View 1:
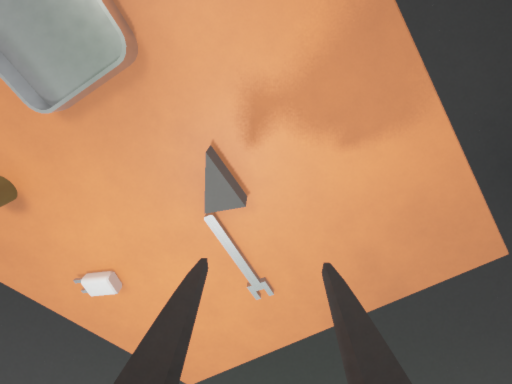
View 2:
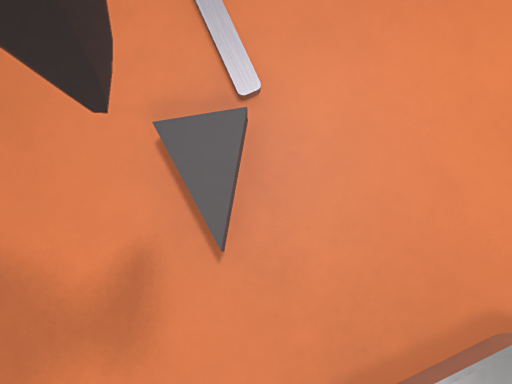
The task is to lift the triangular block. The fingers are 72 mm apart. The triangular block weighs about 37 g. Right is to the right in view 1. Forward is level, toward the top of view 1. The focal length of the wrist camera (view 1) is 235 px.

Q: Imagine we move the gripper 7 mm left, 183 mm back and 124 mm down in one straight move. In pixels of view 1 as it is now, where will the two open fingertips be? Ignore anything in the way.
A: (233, 292) and (282, 294)

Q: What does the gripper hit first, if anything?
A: Nothing

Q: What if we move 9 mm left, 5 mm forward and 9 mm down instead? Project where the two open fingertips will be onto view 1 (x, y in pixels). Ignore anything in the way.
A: (196, 246) and (306, 250)

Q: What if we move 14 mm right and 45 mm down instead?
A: (237, 221) and (328, 224)

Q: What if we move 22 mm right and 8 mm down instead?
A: (243, 255) and (354, 259)

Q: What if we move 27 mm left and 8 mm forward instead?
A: (163, 252) and (280, 256)
